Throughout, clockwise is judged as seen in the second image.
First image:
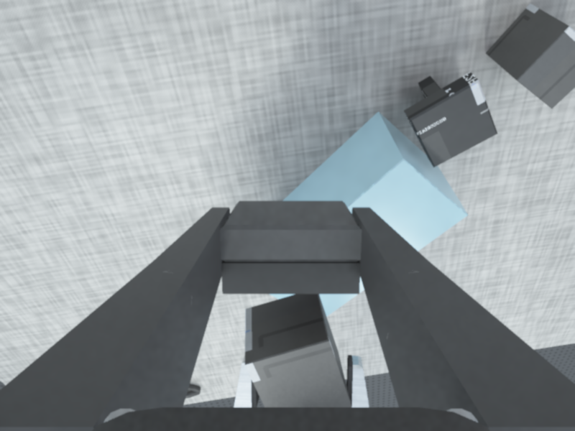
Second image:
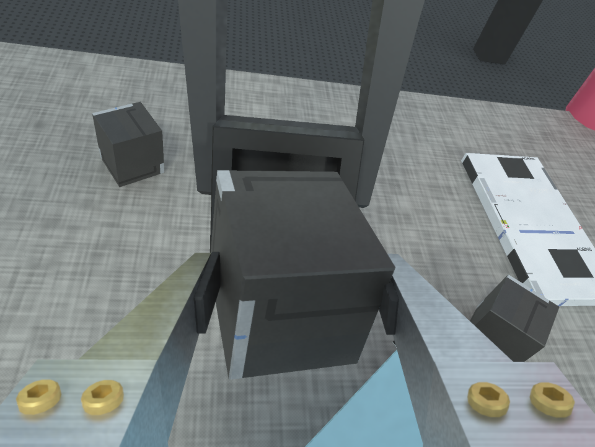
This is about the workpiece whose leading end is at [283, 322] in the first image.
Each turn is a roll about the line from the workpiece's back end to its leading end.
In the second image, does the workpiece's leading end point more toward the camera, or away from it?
away
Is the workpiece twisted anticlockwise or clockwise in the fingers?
clockwise
